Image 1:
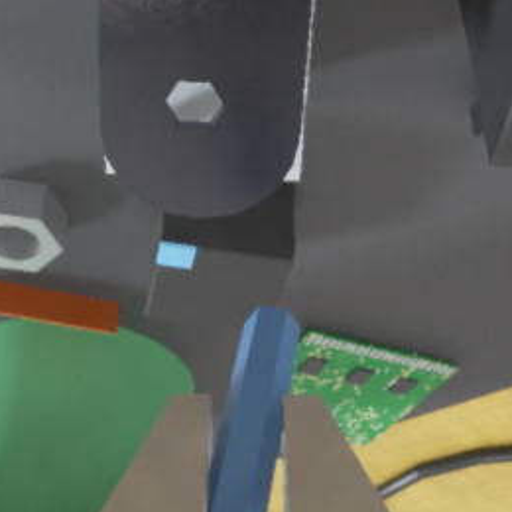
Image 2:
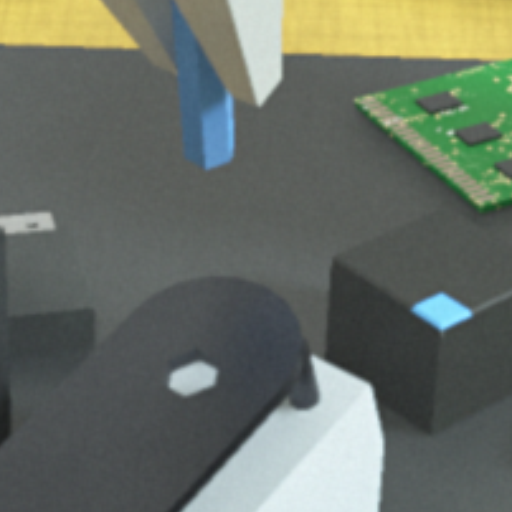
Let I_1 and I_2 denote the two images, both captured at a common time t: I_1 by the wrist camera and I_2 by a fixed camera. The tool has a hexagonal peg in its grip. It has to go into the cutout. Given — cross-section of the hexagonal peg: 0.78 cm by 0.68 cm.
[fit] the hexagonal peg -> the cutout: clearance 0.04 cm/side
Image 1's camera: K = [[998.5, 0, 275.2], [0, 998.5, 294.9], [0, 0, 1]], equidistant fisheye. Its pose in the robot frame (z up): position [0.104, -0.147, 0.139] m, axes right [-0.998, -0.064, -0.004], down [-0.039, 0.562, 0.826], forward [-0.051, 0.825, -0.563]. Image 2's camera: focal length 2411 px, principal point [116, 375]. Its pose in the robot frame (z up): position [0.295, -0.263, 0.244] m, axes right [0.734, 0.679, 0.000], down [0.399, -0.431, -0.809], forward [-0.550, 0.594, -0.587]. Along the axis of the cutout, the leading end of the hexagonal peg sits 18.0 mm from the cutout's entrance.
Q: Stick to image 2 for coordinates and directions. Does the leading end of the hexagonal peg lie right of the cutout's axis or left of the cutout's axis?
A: Right

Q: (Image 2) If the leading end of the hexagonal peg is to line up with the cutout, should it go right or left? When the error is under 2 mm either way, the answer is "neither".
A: Left

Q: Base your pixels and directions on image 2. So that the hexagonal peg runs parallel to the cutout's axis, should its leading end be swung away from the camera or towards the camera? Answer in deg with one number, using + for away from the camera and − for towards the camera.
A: -5.2

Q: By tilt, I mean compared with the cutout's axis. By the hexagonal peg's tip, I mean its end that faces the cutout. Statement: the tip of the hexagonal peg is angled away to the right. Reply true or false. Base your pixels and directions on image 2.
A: false

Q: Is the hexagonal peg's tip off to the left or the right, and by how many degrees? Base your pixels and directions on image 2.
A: The left, 7.3°

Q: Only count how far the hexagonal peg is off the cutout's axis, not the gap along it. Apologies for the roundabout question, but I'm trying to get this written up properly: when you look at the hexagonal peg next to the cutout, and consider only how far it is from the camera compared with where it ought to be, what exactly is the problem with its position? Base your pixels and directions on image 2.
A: It's too far from the camera
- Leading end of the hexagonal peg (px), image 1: [272, 326]
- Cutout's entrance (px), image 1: [193, 106]
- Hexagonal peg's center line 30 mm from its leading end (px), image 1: [238, 489]
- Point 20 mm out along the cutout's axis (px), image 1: [185, 178]
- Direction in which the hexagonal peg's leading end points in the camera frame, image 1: [0.13, -0.62, 0.77]
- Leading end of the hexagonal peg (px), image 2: [209, 149]
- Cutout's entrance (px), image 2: [190, 371]
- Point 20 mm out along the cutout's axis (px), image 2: [162, 281]
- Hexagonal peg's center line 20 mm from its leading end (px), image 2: [202, 54]
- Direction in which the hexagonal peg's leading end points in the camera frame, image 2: [0.08, 0.59, 0.80]
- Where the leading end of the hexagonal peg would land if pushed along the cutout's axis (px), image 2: [231, 231]
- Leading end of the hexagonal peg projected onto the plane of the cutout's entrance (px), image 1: [270, 253]

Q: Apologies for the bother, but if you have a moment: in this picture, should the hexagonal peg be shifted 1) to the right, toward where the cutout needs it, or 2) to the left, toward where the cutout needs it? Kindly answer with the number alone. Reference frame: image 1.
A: 2

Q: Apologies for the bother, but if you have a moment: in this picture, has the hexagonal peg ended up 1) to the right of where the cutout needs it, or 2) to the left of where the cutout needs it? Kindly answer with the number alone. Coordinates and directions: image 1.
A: 1
